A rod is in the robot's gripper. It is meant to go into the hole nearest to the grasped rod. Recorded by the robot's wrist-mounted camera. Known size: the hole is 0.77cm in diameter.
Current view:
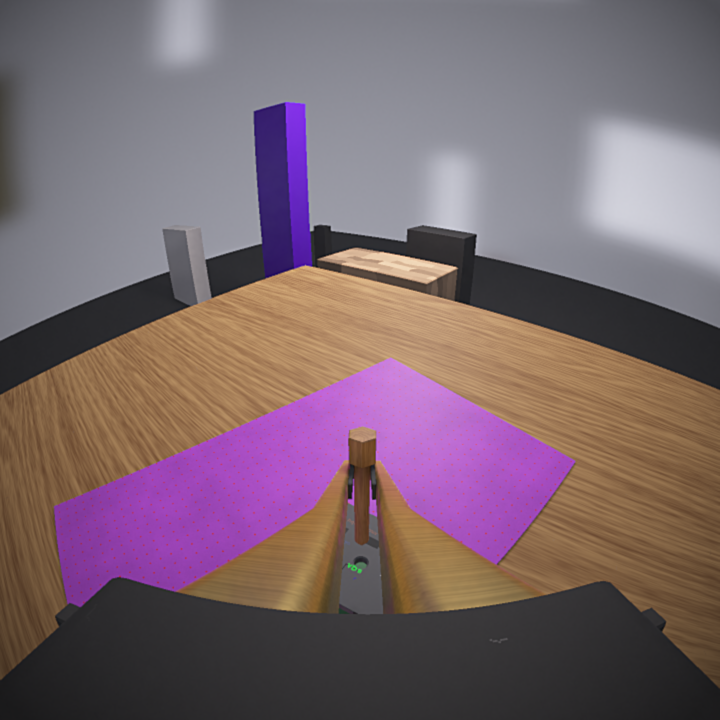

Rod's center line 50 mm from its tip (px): (362, 474)
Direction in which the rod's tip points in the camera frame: [0.00, 0.94, 0.34]
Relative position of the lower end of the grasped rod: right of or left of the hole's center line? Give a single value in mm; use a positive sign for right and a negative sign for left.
0
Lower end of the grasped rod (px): (361, 544)
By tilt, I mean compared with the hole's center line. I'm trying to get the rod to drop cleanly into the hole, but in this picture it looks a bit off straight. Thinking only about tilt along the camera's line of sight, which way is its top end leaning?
Away from the camera
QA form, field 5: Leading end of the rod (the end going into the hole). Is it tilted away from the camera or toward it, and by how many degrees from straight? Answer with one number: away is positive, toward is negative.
-9.8°
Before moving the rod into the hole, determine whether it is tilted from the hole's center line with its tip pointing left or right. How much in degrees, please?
Left, 0.6°
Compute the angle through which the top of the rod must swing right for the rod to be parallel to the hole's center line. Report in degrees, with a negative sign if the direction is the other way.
-0.6
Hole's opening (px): (360, 562)
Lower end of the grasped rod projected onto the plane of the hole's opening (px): (361, 562)
